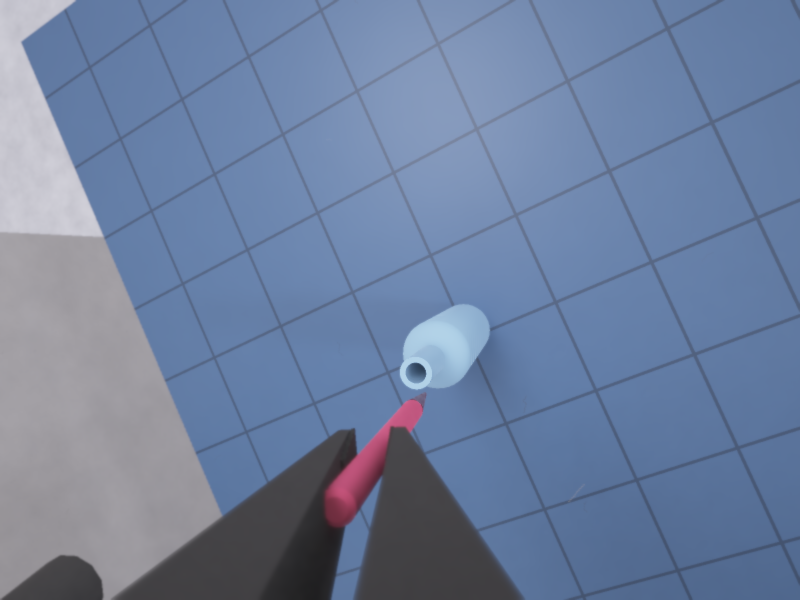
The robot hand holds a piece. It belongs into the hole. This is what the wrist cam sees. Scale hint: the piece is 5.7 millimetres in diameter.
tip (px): [424, 393]
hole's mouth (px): [415, 373]
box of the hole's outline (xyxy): [405, 362, 426, 383]
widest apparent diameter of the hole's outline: 21 px
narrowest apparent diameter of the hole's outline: 20 px
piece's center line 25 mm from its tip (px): [413, 408]
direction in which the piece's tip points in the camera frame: [0.17, 0.00, 0.98]
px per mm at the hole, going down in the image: 2.7
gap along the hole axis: 18.4 mm
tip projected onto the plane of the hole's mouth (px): [435, 381]
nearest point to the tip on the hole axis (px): [403, 384]
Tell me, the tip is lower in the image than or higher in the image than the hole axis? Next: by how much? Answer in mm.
2.7 mm lower
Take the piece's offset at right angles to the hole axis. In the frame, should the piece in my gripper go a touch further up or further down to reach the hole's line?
up
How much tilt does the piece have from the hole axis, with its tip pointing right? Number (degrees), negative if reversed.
-5
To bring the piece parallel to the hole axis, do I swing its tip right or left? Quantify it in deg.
5 degrees right
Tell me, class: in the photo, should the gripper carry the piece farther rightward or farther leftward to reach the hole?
It should carry it farther leftward.
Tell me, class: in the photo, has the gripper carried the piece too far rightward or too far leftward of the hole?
It has carried it too far rightward.
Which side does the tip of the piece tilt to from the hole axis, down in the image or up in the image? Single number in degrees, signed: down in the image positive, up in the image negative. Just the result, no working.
4
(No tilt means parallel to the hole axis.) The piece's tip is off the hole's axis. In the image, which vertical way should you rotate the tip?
Up
